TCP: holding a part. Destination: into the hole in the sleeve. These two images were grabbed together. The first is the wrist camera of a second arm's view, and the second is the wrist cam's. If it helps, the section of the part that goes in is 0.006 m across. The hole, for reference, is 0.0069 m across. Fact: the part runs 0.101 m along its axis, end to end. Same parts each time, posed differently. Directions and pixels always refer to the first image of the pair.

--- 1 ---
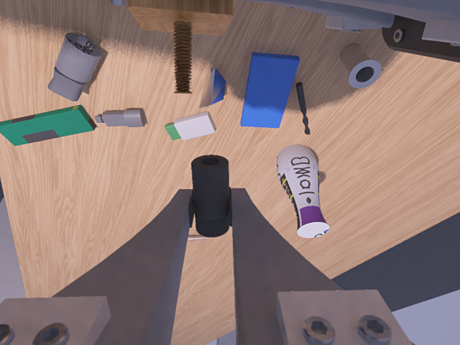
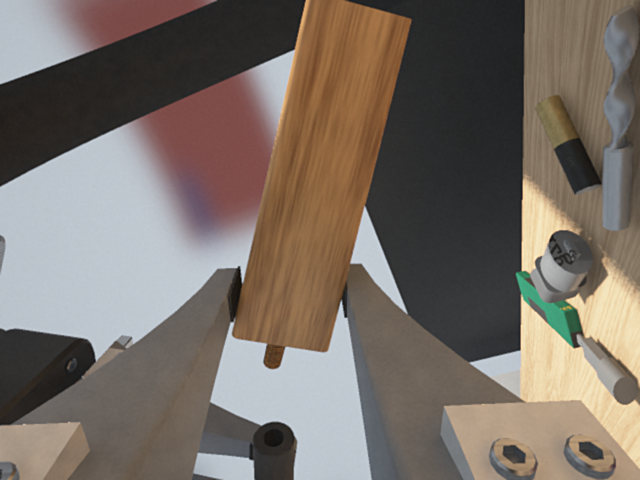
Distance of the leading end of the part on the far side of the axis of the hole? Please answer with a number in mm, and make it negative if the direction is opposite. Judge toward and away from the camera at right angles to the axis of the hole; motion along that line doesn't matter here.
-1.1
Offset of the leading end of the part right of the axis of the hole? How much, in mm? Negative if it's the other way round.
-7.7
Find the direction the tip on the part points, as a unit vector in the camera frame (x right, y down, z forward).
[-0.04, 0.96, 0.26]

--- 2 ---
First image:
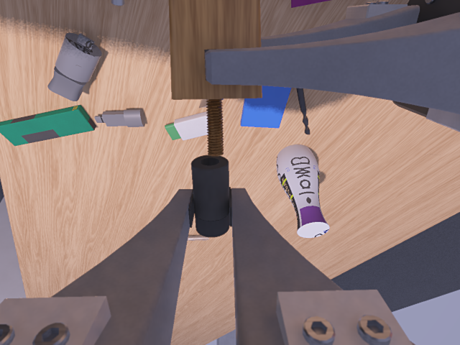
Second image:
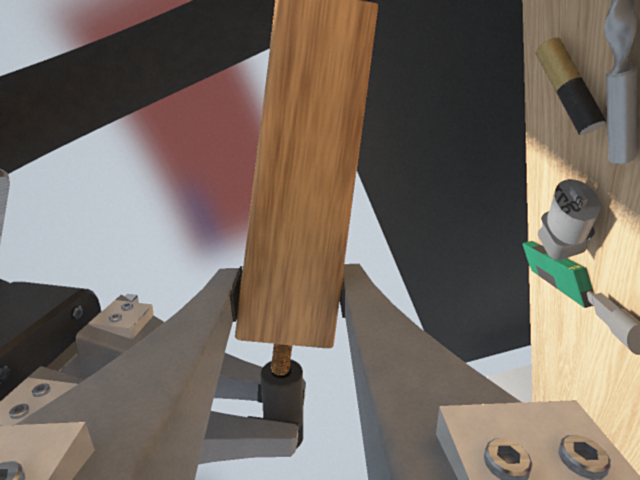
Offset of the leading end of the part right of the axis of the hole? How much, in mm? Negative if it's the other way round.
+2.2
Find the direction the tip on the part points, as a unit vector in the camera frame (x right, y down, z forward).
[0.01, 0.95, 0.32]

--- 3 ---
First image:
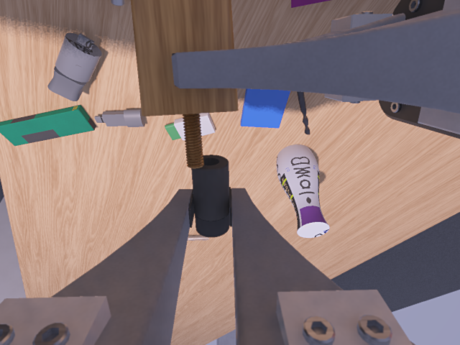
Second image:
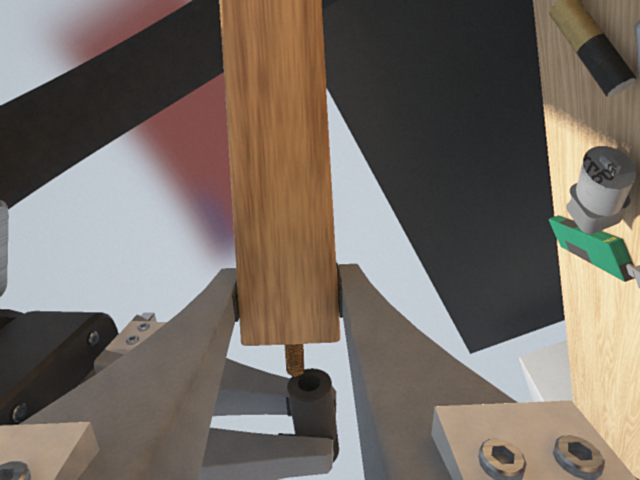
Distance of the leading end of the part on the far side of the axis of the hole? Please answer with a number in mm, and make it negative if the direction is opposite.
-4.4
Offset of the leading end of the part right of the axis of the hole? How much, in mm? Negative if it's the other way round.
-5.2
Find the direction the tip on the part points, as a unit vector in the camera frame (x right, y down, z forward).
[0.03, 0.93, 0.38]

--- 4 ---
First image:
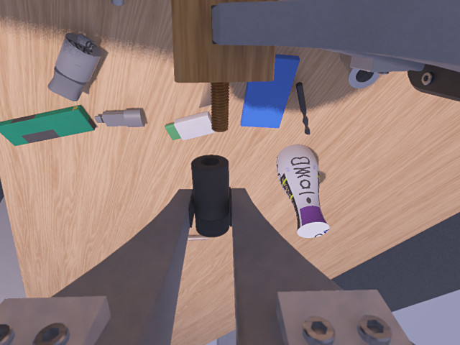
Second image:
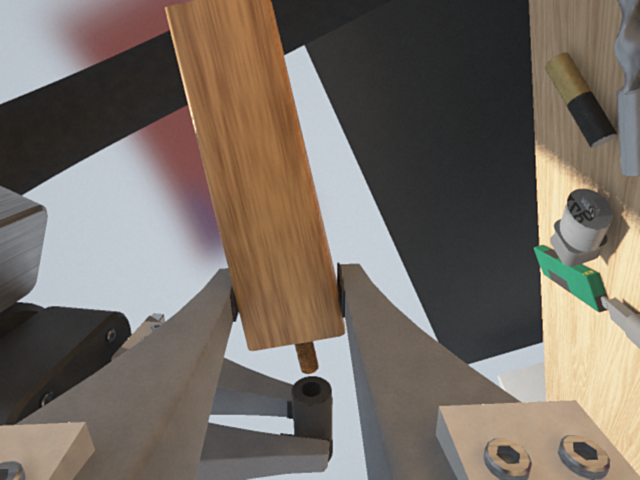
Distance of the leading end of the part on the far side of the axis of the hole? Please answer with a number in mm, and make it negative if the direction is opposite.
+0.2
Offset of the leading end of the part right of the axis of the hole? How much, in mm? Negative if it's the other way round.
+3.9
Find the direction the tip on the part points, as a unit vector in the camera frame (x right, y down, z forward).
[-0.02, 0.82, 0.57]

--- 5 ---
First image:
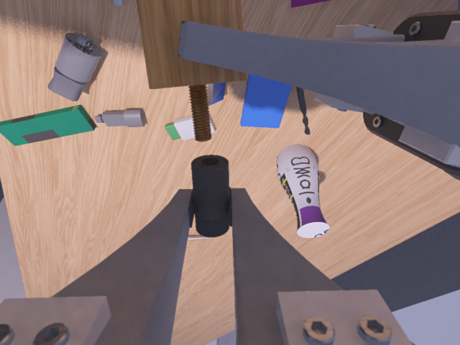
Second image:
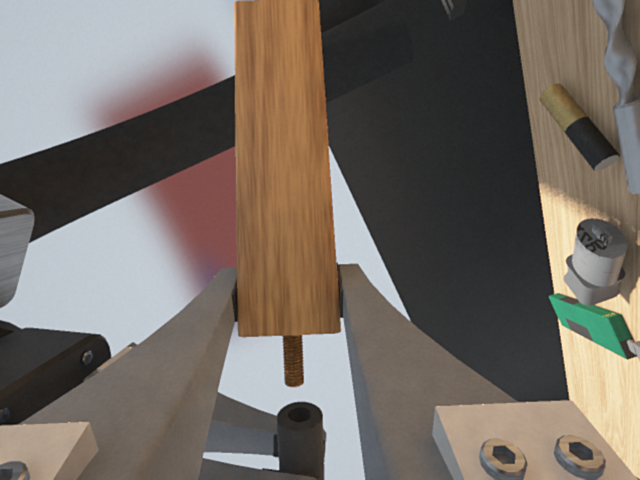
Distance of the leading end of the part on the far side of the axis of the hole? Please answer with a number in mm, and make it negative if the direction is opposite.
-1.4
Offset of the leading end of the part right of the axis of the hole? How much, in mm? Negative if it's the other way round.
-1.9
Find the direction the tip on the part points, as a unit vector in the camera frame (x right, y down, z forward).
[0.06, 0.89, 0.45]
